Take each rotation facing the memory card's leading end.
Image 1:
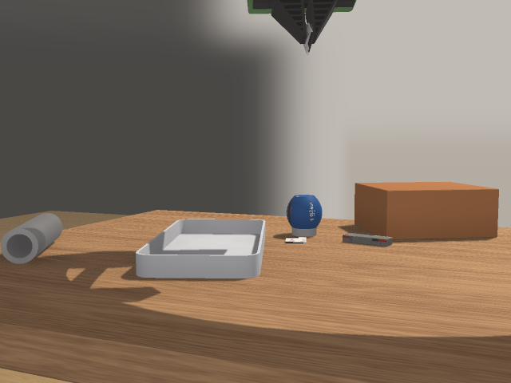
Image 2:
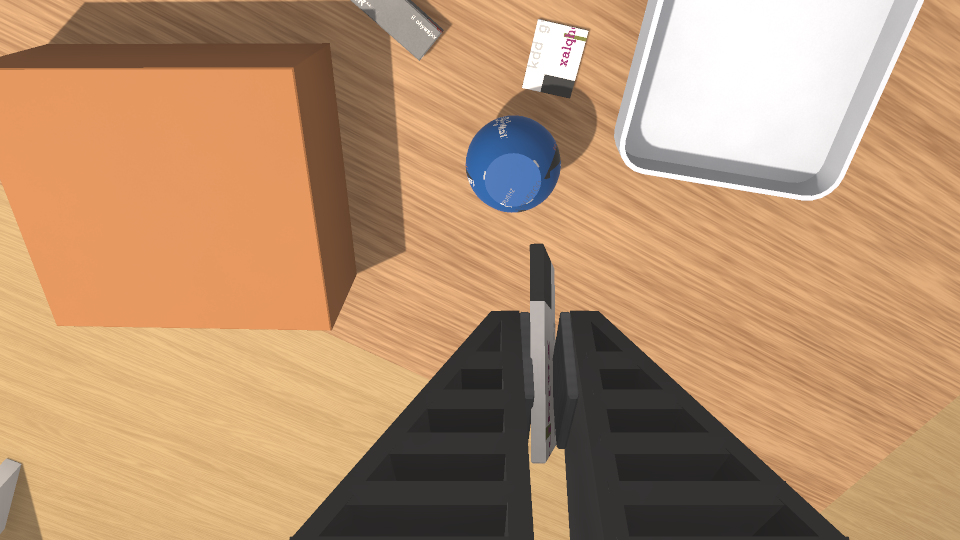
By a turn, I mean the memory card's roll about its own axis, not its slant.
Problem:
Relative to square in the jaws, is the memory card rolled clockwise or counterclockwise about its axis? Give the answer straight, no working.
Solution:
Clockwise
